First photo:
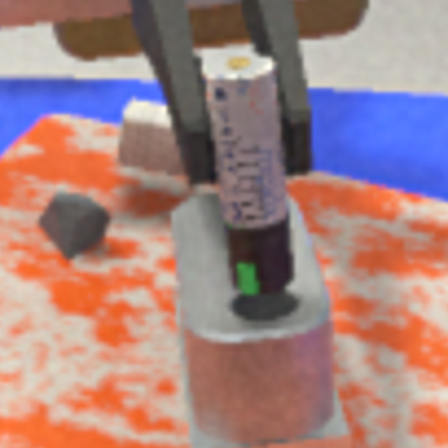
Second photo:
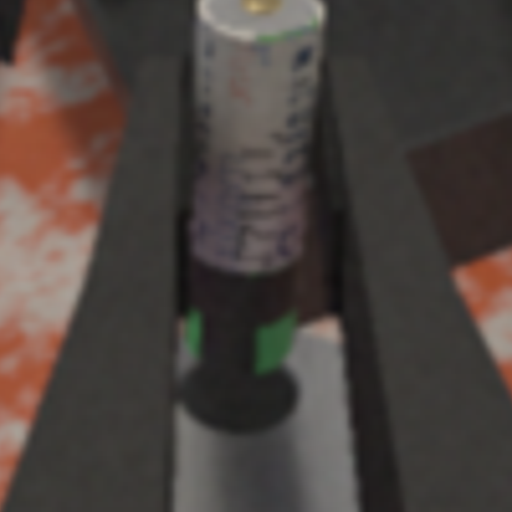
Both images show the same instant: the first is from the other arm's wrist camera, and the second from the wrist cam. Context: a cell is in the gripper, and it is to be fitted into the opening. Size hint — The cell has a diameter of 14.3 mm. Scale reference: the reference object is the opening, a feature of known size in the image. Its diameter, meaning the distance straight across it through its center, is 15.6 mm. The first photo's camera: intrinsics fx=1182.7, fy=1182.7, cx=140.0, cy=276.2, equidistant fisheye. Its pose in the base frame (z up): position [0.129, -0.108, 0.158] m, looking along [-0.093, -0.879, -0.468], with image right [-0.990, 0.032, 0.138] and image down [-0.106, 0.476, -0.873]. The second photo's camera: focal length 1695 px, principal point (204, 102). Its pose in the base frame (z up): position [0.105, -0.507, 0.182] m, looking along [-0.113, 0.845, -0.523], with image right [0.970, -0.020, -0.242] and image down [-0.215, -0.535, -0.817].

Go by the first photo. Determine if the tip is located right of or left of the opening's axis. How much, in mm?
0.2 mm right
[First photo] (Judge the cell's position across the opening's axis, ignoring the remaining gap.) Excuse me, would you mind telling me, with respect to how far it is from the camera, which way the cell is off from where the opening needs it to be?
Too near the camera
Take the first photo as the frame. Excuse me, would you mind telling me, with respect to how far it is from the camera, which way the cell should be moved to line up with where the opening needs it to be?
Farther from the camera
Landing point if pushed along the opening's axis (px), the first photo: (265, 306)
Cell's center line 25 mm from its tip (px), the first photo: (251, 176)
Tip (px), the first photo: (263, 279)
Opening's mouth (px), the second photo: (238, 390)
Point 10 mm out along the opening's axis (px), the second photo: (239, 331)
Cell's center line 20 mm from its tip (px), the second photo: (247, 216)
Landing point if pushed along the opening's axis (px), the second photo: (238, 379)
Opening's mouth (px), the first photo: (264, 301)
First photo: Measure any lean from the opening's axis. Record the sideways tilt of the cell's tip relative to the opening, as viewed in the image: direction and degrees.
Right, 2°
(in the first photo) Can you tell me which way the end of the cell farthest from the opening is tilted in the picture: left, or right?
Left
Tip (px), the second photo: (238, 339)
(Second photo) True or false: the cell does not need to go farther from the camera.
True
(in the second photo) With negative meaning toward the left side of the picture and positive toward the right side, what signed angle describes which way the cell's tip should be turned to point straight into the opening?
+2°
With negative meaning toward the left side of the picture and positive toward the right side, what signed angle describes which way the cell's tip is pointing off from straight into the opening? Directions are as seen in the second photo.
-2°
